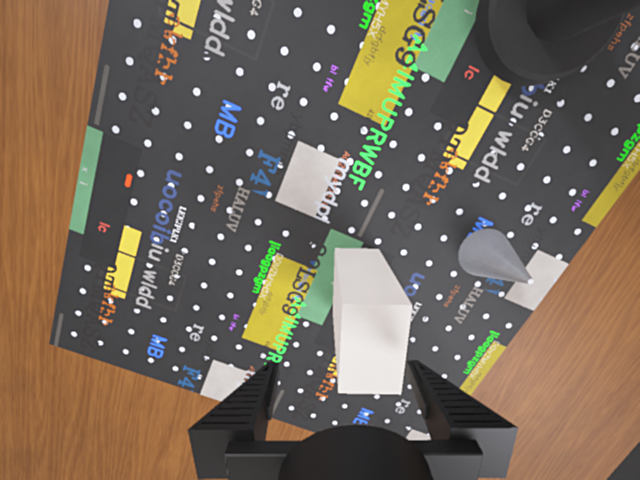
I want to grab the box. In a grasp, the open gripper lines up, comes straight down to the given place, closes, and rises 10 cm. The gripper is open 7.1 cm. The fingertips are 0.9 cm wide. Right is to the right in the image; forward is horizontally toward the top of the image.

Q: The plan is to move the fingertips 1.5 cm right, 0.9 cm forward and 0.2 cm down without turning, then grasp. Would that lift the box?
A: No

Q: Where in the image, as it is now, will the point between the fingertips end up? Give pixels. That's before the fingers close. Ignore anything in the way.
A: (369, 351)
